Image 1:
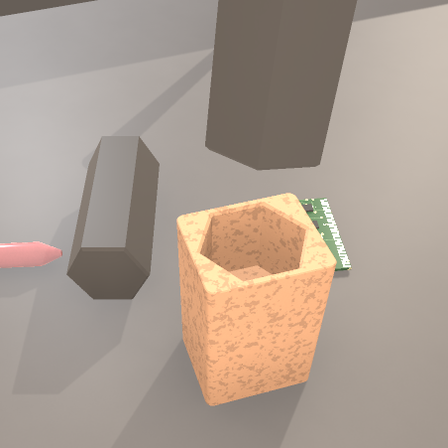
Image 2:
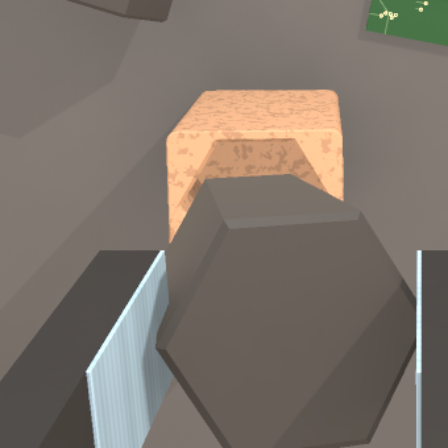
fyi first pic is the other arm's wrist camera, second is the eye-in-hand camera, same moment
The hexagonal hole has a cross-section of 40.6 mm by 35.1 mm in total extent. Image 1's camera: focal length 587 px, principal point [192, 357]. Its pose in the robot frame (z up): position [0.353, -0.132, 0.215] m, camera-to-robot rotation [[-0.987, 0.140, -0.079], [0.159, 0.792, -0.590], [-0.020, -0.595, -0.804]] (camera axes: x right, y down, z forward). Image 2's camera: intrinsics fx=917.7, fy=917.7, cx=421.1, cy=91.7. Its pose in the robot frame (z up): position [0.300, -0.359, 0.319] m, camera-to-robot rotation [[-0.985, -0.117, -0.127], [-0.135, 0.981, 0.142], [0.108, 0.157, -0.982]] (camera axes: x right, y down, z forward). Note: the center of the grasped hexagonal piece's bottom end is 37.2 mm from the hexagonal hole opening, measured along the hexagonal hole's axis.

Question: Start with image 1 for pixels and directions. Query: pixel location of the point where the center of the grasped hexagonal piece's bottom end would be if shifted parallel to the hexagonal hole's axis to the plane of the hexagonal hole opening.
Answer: [256, 238]
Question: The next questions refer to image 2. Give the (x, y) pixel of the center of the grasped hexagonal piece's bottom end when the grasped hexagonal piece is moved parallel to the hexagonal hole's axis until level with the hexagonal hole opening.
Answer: [260, 204]
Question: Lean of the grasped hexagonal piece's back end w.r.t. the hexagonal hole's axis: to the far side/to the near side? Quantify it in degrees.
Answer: Near side, 12 deg
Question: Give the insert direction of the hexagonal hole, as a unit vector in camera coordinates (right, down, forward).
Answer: [-0.11, -0.16, 0.98]
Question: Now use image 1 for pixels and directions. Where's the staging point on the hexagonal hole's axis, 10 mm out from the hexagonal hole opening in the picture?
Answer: [255, 217]
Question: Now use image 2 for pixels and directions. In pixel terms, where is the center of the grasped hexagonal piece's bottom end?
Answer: [250, 248]
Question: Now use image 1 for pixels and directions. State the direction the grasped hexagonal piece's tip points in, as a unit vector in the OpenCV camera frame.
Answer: [-0.08, 0.75, 0.66]
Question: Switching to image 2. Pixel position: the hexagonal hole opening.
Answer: [256, 204]
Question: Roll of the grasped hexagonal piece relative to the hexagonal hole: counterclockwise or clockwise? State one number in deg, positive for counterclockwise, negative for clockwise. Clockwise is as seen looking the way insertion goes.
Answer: +1
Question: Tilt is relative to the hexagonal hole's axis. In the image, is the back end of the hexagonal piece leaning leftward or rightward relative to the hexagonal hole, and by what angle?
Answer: Rightward, 6°
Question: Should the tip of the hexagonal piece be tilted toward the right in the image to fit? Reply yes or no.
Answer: yes
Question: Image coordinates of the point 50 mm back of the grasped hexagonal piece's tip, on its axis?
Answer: [272, 287]
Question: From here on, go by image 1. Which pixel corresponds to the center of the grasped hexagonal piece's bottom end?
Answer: [265, 146]
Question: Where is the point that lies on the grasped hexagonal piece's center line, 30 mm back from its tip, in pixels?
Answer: [282, 38]
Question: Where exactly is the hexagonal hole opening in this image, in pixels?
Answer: [253, 239]
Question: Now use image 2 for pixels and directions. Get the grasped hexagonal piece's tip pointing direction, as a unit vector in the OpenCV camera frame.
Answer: [-0.26, 0.02, 0.97]
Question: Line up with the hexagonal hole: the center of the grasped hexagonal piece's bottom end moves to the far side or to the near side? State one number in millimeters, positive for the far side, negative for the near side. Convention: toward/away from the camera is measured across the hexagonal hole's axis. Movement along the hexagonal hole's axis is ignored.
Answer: +0.3
